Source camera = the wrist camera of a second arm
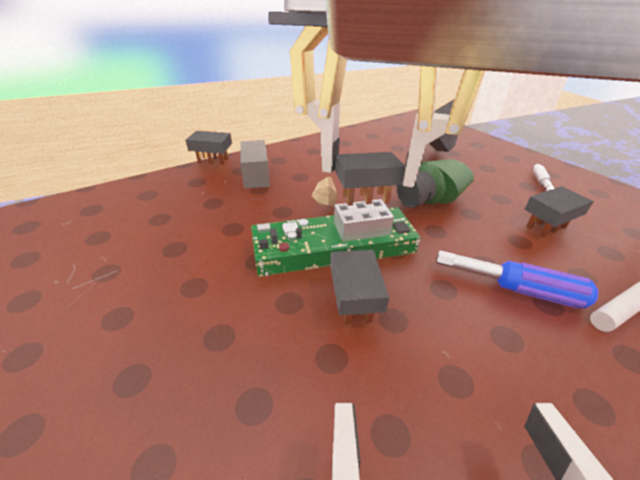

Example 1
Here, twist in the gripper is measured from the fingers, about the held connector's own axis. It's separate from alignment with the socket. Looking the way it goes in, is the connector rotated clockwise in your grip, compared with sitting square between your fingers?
No

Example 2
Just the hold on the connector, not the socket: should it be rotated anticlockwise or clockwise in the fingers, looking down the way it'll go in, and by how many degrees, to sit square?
Clockwise, 30.9°

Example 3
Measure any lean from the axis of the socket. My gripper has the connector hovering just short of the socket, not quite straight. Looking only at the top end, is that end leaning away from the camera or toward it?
Away from the camera.

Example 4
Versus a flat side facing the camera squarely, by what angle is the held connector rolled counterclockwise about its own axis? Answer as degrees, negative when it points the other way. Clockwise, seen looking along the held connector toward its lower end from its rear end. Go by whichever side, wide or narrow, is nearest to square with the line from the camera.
19.2

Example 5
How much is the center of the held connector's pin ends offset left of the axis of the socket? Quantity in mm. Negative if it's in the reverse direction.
-0.3

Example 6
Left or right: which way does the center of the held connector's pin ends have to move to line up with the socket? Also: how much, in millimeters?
0.3 mm left

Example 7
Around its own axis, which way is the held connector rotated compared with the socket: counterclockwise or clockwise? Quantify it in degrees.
3.4° clockwise

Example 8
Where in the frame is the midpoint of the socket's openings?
(363, 210)

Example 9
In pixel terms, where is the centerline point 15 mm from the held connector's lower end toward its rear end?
(367, 177)

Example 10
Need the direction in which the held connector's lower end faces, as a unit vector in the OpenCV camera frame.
[-0.02, 0.82, 0.57]

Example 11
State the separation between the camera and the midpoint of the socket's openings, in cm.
22.2 cm

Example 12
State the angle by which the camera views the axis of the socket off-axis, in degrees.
56.7

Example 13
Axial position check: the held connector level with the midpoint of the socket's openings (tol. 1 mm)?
No

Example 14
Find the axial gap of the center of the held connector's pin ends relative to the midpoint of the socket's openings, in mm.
8.8

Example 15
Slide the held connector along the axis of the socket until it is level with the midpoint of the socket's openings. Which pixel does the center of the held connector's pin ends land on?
(364, 210)

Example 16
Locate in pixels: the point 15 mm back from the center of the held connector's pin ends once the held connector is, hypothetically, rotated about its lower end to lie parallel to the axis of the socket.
(368, 178)
